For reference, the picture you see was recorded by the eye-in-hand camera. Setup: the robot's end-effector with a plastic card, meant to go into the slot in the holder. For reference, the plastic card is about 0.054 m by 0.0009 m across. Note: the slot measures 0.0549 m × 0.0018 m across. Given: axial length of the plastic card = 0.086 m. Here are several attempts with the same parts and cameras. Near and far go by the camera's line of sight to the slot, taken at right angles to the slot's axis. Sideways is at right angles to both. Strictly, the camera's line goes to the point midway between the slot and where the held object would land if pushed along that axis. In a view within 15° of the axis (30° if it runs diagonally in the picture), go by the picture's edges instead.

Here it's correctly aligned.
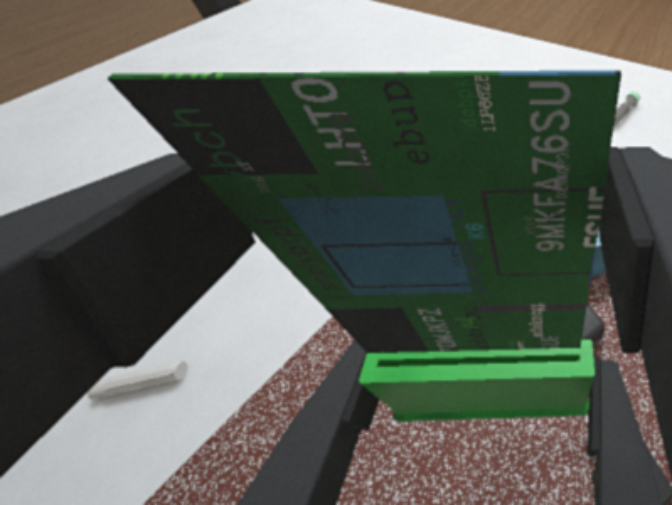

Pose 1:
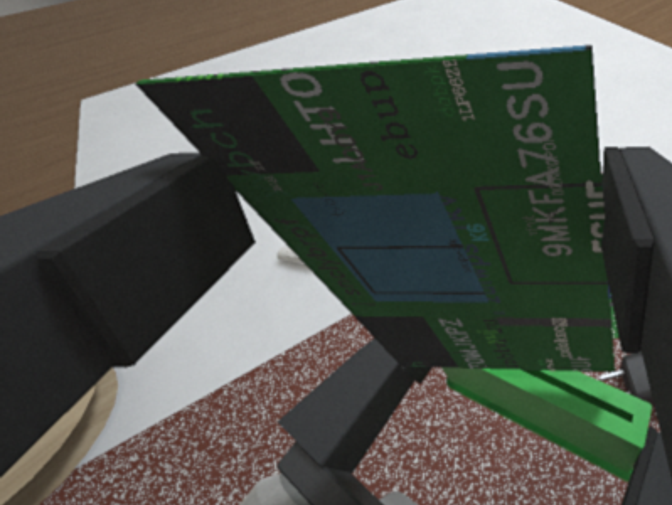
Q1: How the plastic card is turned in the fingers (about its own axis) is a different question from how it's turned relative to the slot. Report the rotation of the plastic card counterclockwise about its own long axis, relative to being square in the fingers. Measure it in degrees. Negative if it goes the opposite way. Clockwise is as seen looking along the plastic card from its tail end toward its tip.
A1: -5
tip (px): (504,367)
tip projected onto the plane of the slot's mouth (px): (507,374)
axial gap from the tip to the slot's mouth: 5.1 mm

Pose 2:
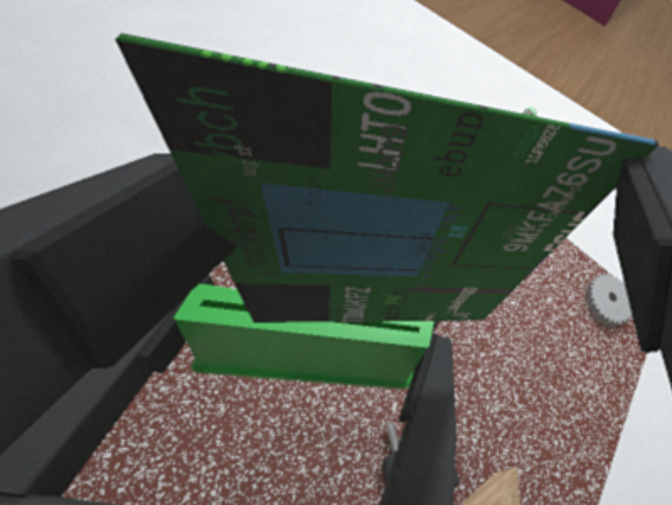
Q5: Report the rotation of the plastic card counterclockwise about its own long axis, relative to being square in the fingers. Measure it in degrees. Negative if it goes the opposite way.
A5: 5
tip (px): (380,320)
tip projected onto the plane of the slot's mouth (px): (373,340)
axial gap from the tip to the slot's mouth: 14.9 mm

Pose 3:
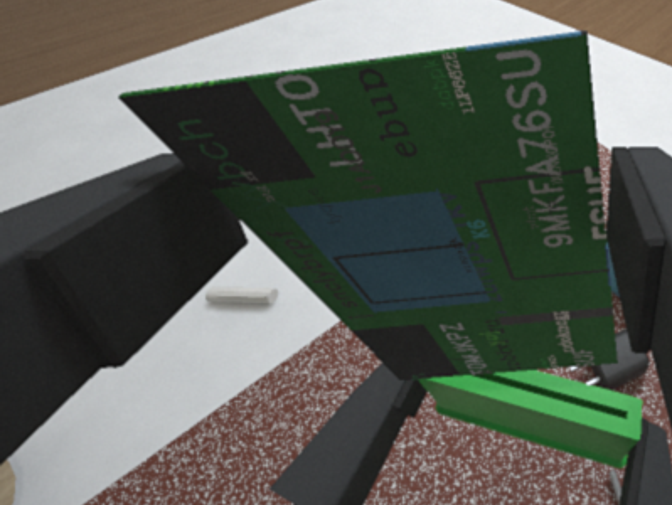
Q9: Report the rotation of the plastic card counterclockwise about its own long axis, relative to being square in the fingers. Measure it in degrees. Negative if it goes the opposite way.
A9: 0
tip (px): (507,370)
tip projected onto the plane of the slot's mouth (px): (511,387)
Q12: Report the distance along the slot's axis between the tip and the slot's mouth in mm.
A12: Hard to tell from nearly end-on: roughly 9 to 22 mm. A side view would help.

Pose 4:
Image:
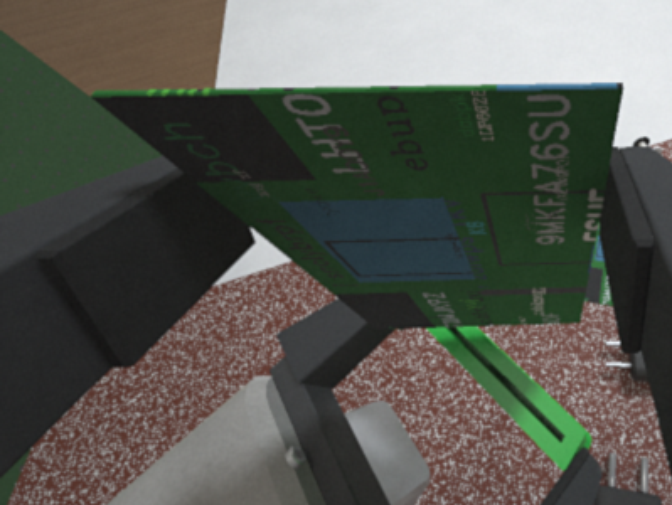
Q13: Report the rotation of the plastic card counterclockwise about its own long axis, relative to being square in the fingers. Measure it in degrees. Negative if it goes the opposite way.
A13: 0
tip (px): (479,324)
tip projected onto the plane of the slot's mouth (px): (483,329)
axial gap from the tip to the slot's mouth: 4.7 mm

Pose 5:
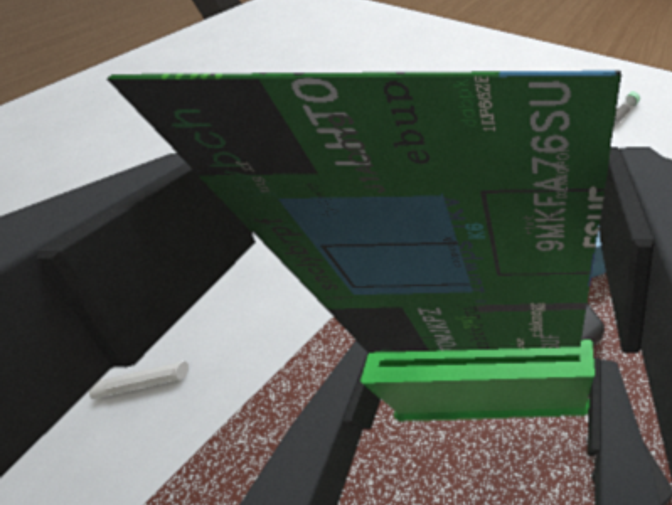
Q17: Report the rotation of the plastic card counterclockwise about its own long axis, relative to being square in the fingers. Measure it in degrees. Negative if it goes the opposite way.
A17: 0
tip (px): (475,348)
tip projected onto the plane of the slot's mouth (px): (480,361)
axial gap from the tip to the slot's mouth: 9.9 mm

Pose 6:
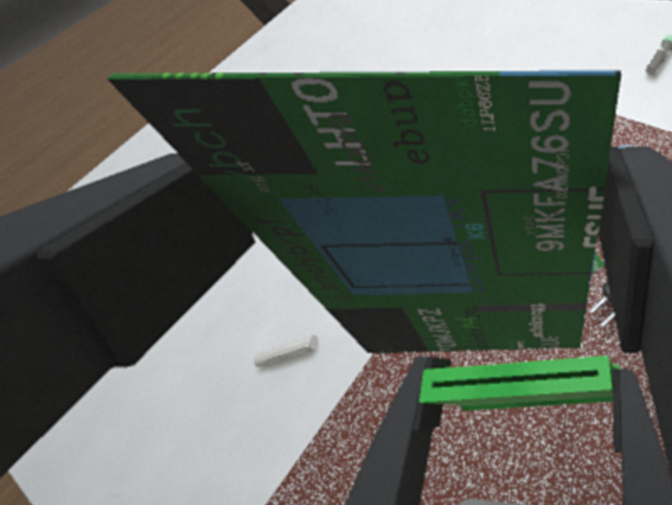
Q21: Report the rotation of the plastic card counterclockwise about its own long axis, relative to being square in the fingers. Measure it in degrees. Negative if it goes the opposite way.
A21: 0
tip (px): (475,349)
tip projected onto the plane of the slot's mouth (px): (512,365)
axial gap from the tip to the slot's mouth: 34.1 mm

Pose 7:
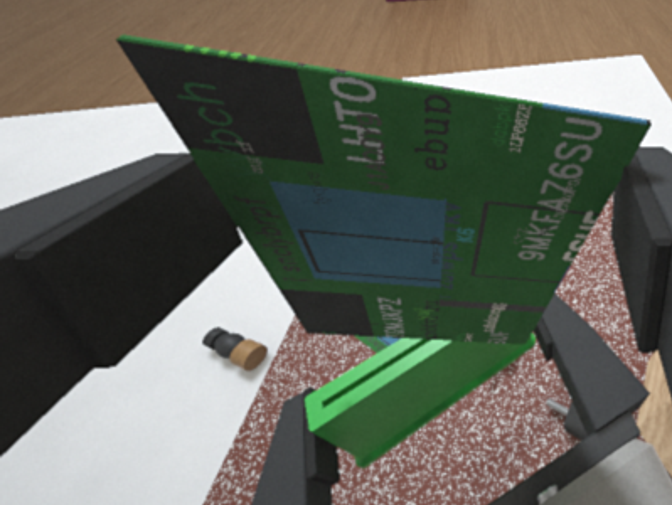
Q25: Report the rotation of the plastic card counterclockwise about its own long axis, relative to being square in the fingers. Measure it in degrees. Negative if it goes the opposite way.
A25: 0
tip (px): (421,337)
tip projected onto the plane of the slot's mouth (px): (433,356)
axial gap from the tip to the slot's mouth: 13.1 mm
